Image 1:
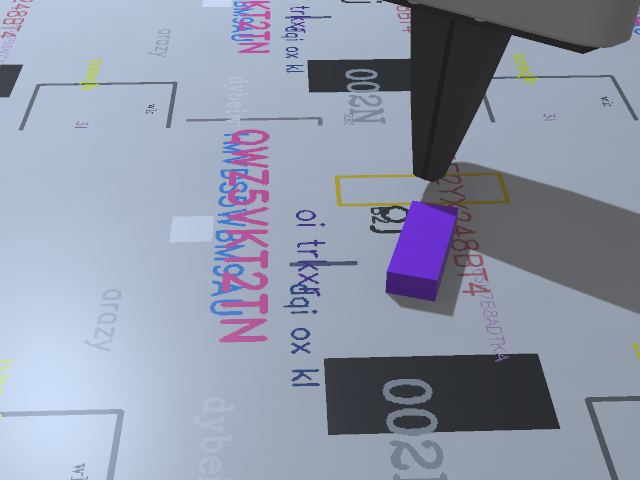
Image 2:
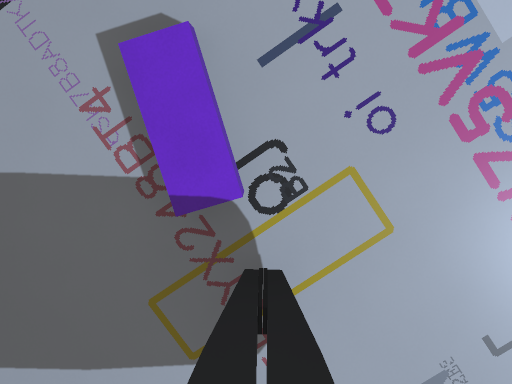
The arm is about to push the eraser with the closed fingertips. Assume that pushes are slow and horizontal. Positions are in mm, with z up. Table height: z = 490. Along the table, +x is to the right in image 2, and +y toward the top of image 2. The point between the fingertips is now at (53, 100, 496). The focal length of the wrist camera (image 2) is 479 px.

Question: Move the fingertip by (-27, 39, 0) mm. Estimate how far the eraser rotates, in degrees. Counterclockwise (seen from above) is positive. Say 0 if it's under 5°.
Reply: -17
